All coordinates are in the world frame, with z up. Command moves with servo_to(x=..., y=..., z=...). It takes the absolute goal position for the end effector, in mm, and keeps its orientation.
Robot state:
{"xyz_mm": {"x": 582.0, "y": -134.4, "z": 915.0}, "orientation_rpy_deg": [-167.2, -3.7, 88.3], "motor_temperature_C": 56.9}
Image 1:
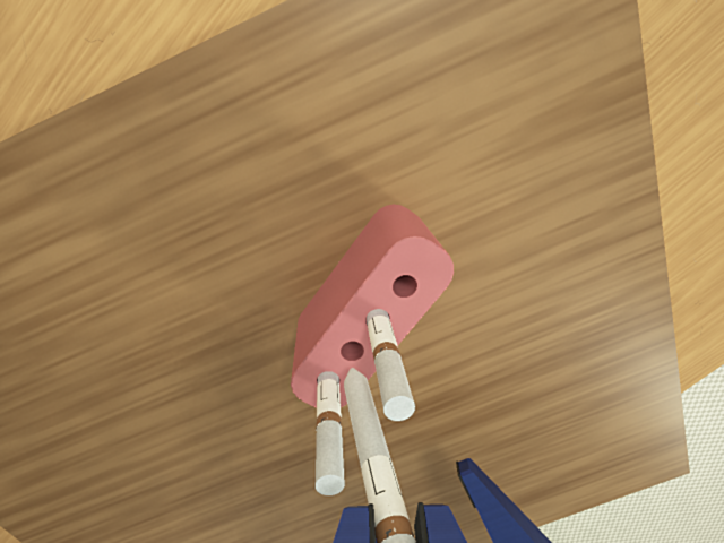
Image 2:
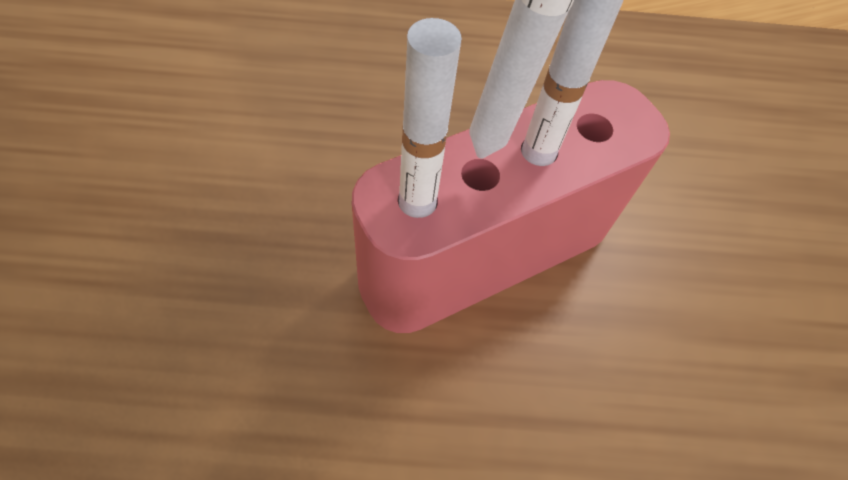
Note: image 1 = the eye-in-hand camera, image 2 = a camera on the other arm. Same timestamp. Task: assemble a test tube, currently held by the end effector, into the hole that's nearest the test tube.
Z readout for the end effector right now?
915.0
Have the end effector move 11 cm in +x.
servo_to(x=692.0, y=-134.4, z=915.0)
